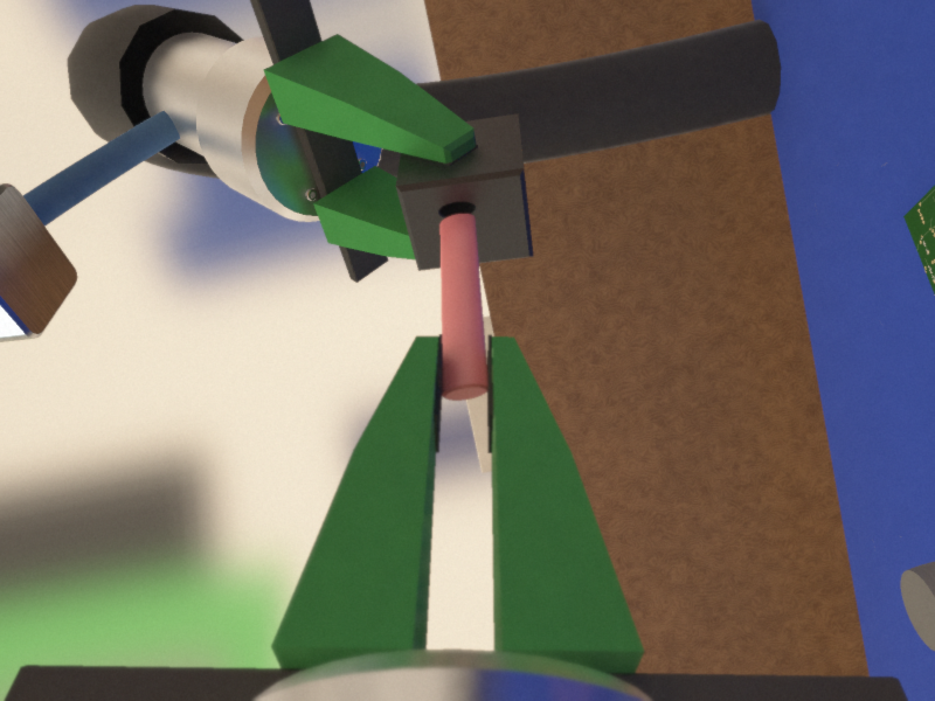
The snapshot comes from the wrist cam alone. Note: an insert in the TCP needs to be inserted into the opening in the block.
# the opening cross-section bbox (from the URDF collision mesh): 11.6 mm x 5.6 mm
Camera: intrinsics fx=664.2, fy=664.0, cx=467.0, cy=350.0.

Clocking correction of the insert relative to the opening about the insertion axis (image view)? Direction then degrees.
CW 4 deg
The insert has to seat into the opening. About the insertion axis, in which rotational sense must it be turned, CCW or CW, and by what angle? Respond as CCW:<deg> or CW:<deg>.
CW:4
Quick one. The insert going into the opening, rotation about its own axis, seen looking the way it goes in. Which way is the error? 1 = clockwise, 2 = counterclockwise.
2
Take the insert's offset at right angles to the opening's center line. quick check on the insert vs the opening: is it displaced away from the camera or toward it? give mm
away from the camera, 2 mm
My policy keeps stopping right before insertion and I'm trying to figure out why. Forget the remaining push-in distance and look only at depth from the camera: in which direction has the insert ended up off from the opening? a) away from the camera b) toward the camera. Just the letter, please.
a
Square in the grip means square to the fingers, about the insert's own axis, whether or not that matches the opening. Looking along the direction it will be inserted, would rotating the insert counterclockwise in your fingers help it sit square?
No
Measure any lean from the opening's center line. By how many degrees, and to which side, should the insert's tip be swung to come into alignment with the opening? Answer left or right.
2 degrees, right
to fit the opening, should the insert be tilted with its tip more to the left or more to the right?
right
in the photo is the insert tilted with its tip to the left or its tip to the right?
left
